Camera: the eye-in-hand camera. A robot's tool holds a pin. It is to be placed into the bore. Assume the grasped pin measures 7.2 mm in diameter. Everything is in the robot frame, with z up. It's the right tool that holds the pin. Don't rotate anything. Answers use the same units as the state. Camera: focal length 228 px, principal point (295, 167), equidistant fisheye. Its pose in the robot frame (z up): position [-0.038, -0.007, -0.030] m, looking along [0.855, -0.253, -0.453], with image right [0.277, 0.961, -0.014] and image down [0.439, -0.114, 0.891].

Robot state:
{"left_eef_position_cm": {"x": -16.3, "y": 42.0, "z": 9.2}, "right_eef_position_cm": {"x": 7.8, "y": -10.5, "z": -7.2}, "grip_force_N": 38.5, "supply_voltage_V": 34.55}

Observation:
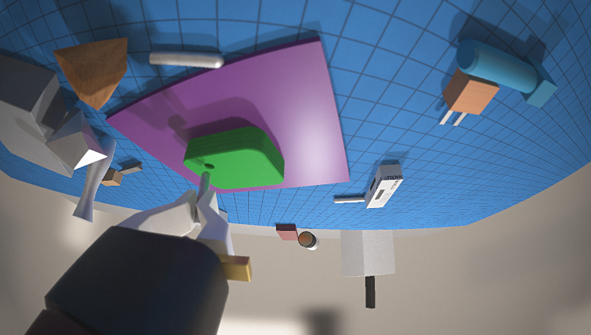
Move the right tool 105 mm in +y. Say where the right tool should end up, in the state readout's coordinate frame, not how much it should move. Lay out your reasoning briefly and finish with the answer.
Now at {"x": 7.8, "y": -10.5, "z": -7.2}
Move by {"x": 0.0, "y": 10.5, "z": 0.0}
x: 7.8 + 0.0 = 7.8
y: -10.5 + 10.5 = 0.0
z: -7.2 + 0.0 = -7.2
Answer: {"x": 7.8, "y": 0.0, "z": -7.2}
